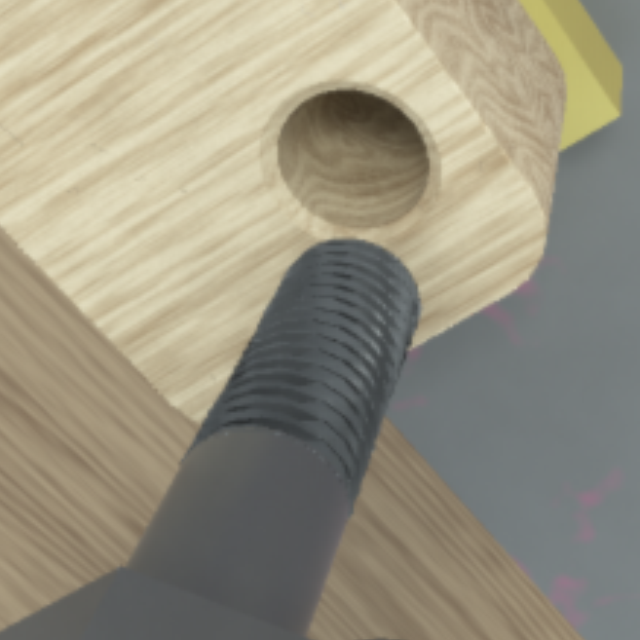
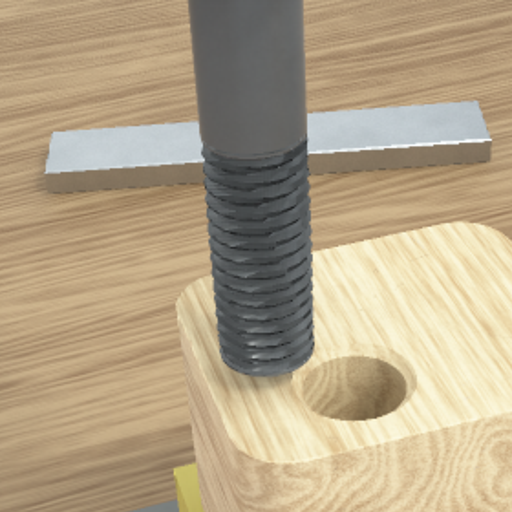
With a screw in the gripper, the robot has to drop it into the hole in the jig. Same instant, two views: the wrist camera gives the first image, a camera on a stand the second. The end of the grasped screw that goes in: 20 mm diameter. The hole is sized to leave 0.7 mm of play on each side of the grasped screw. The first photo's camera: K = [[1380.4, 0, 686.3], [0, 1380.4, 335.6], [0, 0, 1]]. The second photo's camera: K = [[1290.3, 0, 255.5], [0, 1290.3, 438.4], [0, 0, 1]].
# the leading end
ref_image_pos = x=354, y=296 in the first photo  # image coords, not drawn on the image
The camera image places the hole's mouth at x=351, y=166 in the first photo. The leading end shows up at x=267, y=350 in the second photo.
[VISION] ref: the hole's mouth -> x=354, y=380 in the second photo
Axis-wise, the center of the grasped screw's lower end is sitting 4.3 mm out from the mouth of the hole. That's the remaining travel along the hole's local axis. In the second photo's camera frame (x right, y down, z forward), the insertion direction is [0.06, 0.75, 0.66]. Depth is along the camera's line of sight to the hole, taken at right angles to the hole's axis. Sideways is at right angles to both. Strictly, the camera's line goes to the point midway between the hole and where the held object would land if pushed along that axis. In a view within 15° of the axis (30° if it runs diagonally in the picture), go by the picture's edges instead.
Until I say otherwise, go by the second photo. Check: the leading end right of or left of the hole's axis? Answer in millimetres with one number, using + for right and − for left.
-17.4

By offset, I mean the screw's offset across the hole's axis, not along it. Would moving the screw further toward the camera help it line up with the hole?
Yes

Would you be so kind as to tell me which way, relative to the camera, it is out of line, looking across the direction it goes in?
Away from the camera

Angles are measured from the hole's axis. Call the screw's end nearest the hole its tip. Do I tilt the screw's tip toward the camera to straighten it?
No.

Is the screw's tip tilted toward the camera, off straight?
Yes.
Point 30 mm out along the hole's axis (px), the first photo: x=304, y=264
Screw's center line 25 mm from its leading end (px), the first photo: x=312, y=388
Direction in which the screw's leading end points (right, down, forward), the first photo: [0.00, -0.50, 0.87]
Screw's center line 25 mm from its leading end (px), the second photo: x=260, y=245
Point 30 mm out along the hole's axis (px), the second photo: x=352, y=255
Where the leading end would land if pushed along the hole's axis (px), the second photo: x=268, y=367
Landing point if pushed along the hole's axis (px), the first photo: x=359, y=282
